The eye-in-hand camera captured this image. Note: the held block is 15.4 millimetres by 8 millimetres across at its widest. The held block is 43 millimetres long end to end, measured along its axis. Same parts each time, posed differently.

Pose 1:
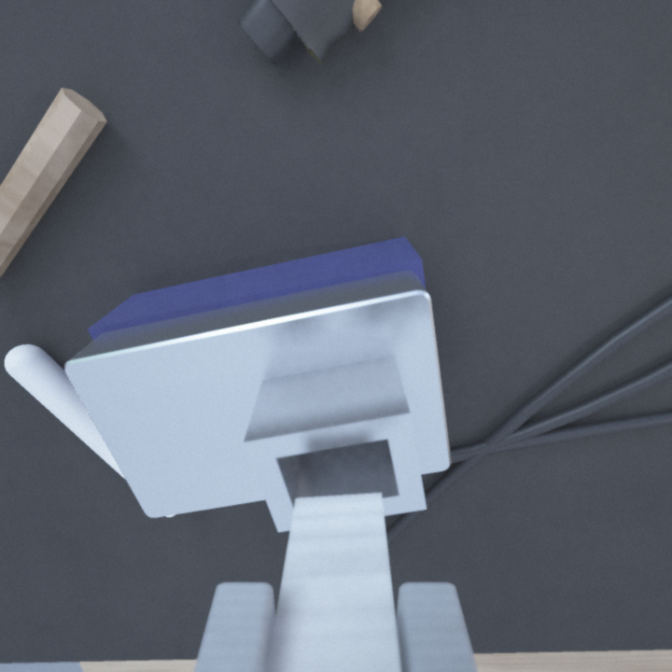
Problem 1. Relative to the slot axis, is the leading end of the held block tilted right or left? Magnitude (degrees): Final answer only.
right, 2°

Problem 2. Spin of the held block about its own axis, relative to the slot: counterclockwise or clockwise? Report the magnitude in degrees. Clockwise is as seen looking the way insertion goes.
clockwise, 6°
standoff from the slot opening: 8.4 mm

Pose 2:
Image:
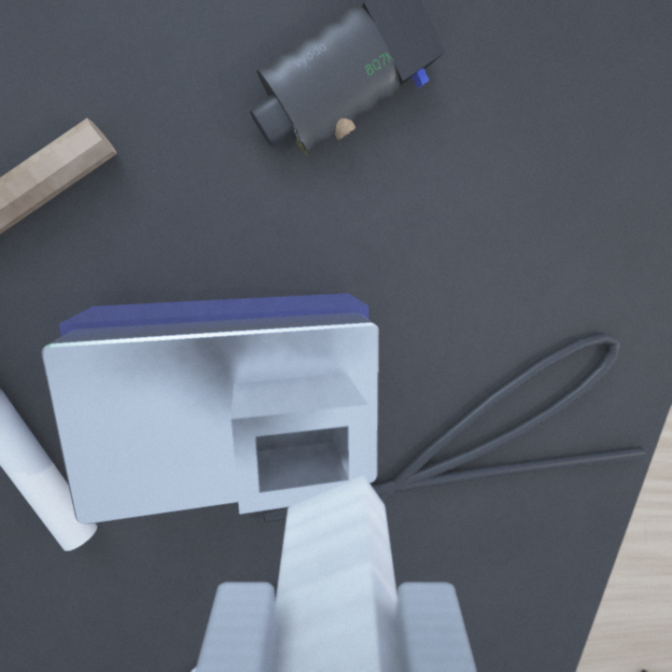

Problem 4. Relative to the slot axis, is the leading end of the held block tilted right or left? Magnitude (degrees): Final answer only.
right, 14°

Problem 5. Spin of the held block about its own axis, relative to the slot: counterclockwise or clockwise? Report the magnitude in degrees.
counterclockwise, 30°
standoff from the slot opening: 25.7 mm

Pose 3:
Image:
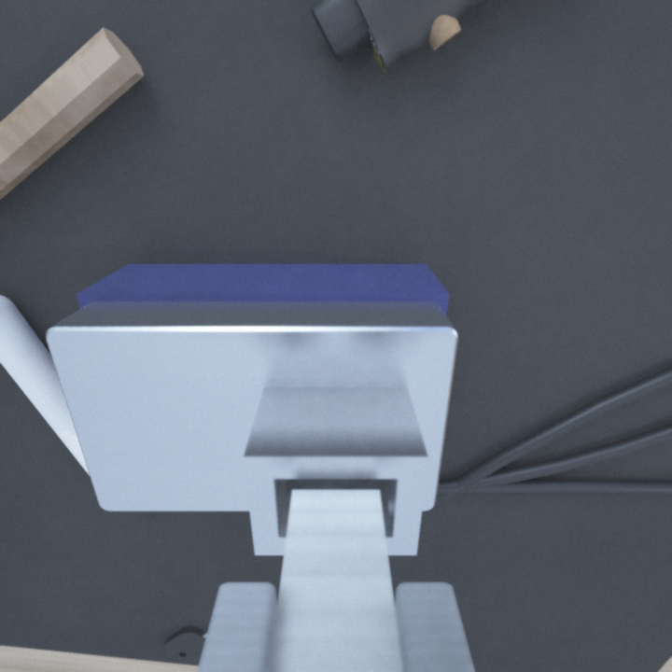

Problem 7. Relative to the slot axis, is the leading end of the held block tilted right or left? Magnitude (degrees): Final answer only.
0°

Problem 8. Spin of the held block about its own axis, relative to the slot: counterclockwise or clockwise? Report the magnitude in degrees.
0°
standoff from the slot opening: 1.5 mm

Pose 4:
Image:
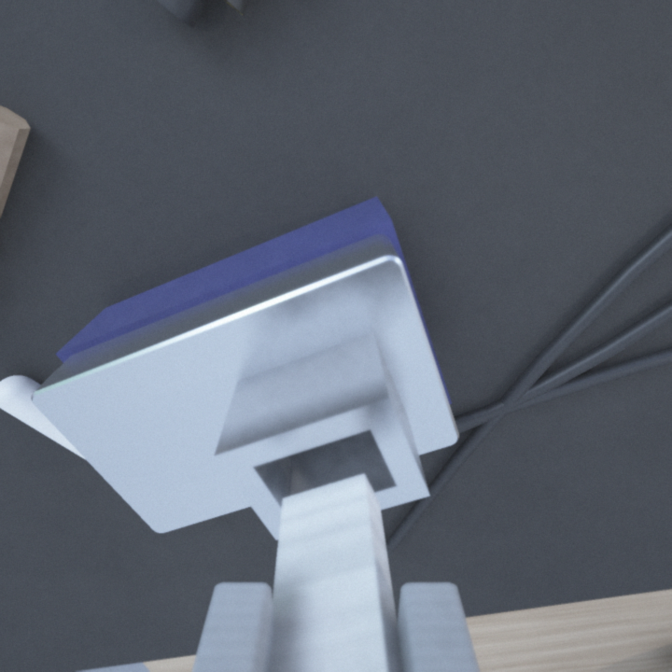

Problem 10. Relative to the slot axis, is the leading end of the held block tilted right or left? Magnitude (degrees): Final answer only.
0°

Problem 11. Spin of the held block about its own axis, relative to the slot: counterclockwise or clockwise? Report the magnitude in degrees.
0°
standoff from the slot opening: 2.8 mm

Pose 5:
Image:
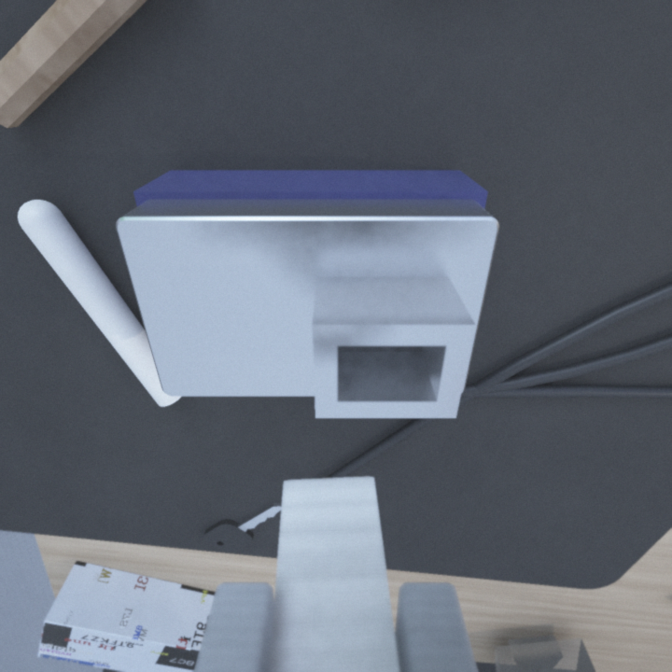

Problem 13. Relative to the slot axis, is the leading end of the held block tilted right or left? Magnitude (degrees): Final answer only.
left, 2°

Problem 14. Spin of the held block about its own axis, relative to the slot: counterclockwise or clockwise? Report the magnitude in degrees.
counterclockwise, 1°
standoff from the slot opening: 23.3 mm

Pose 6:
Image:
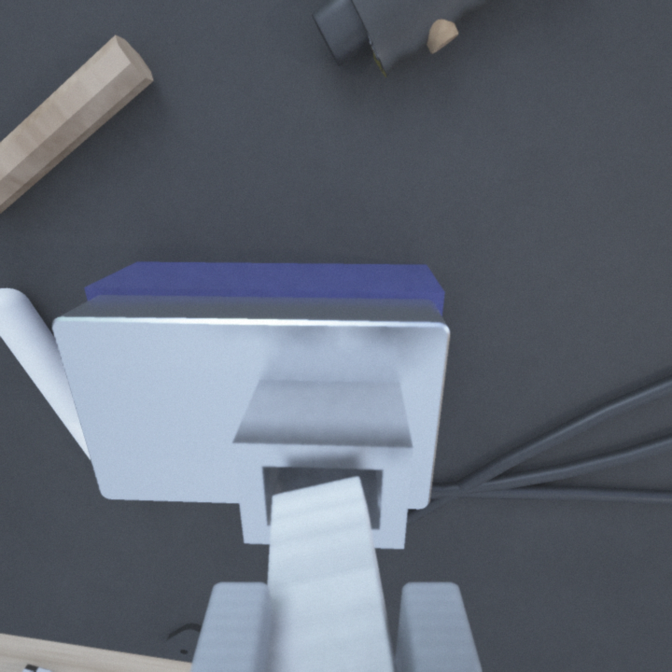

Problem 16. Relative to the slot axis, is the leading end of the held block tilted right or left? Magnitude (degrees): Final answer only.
left, 8°

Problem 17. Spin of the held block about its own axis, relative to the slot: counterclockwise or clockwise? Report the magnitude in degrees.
counterclockwise, 12°
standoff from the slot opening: 3.4 mm

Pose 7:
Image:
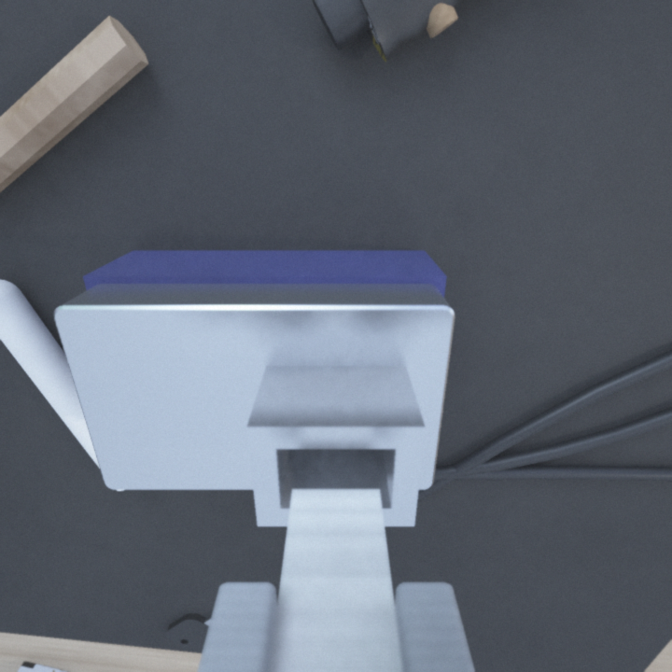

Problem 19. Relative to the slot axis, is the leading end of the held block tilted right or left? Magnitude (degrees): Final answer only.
0°

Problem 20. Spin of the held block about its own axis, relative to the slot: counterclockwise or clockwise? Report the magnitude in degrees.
0°
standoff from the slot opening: 5.7 mm

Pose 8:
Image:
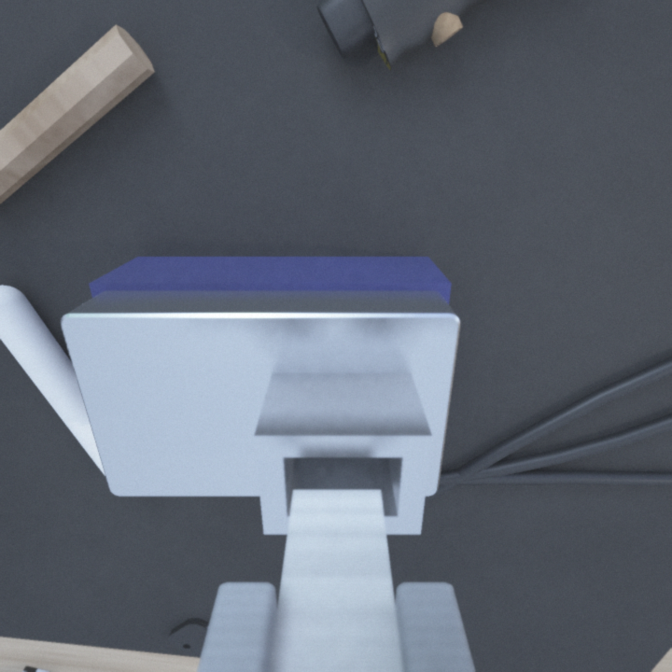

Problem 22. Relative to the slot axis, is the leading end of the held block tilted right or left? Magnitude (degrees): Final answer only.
0°

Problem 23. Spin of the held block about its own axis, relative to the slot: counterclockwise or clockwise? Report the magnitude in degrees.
0°
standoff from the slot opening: 5.2 mm
